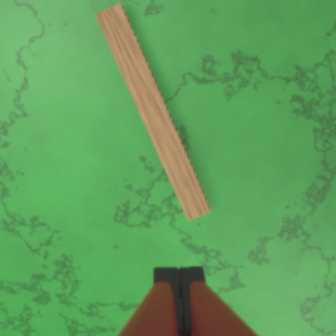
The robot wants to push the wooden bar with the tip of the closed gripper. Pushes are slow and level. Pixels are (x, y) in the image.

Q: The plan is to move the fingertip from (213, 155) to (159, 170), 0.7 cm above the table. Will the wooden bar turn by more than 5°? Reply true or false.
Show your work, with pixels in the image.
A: In the image, it goes mostly left.
The center of mass is at (156, 116).
The push's line passes below the center of mass.
Pushing left, below the center of mass, turns it clockwise.
Answer: true
